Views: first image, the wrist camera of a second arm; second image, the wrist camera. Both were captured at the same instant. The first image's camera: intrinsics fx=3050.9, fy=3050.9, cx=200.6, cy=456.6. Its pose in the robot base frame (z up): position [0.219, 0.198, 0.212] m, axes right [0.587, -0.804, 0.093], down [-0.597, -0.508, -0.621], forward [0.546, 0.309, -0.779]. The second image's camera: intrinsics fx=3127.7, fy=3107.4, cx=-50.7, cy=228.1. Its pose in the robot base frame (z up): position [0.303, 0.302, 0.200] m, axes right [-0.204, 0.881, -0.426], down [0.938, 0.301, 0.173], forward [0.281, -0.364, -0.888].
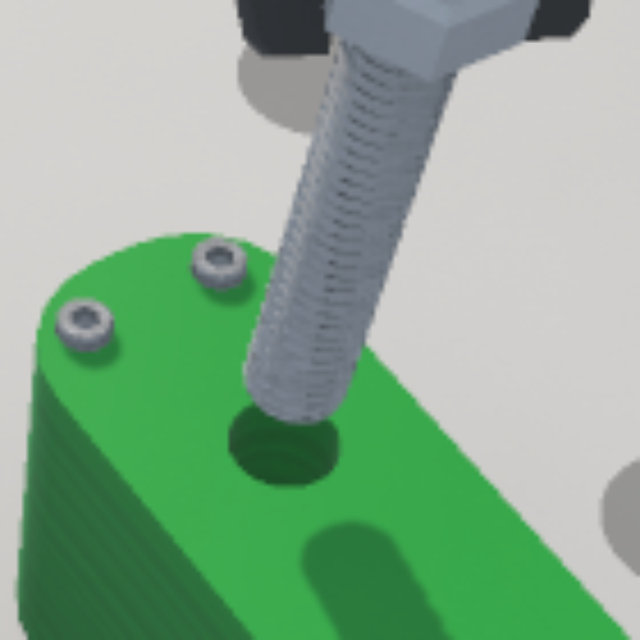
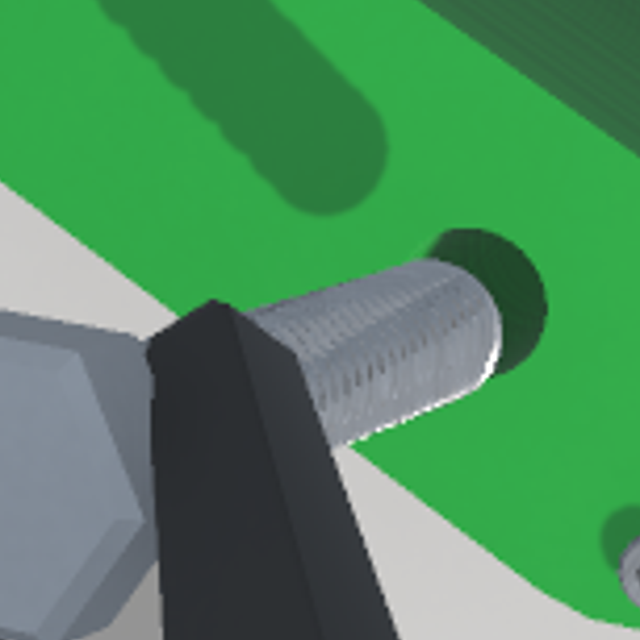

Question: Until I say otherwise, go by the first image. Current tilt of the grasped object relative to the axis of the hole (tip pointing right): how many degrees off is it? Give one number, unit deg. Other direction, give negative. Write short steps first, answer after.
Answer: Tip at (294, 382)
30 mm back along its center line: (376, 127)
If it were straight, that would be at (347, 92)
The difference has a component of 34.4 px right
At about 15.16 px/mm, that's 34.4 / 15.16 = 2.3 mm
Its tail end leans asin(2.3 / 30) = 4° that way, so its tip points left
So: -4
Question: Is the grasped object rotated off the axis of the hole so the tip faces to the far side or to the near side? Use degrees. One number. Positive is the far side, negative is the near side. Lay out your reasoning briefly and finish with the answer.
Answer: If it were straight, the grasped object would be seen about 41° from end-on
It's seen about 36° from end-on
Its tail end leans 41 - 36 = 5° to the near side, so its tip points to the far side
So: 5
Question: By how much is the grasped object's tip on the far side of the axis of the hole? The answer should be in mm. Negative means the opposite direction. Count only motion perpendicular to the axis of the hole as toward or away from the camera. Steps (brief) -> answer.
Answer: The first image: tip at (294, 382), hole at (284, 442)
The second image: tip at (435, 330), hole at (470, 303)
Let g be the gap along the axis, d the offset away from the first image's camera, and s the offset to the right in the first image
s ≈ 0.0 mm
In the first image it looks 4.5 mm out along the axis: 0.63 g + 0.77 d = 4.5
In the second image it looks 0.1 mm across the axis (down is positive): 0.91 d - 0.42 s = 0.1
Solving: g = 7.0 mm, d = 0.1 mm
So: 0.1
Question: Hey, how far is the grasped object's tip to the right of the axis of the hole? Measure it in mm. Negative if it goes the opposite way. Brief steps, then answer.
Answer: Tip at (294, 382), hole at (284, 442)
Gap along the axis ≈ 7.0 mm
Pushed straight in, it lands at (283, 441)
Its miss has a component of 0.6 px left
Scale that way ≈ 13.22 px/mm
Offset = 0.6 / 13.22 = 0.0 mm
So: 0.0
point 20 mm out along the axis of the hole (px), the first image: (316, 265)
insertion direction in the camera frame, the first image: [-0.09, 0.62, 0.78]
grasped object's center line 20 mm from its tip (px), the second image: (279, 384)
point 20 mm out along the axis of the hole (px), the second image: (359, 381)
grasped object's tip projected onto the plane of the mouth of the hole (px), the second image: (471, 305)
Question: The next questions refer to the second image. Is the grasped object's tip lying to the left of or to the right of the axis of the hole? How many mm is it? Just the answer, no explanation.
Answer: 0.1 mm right
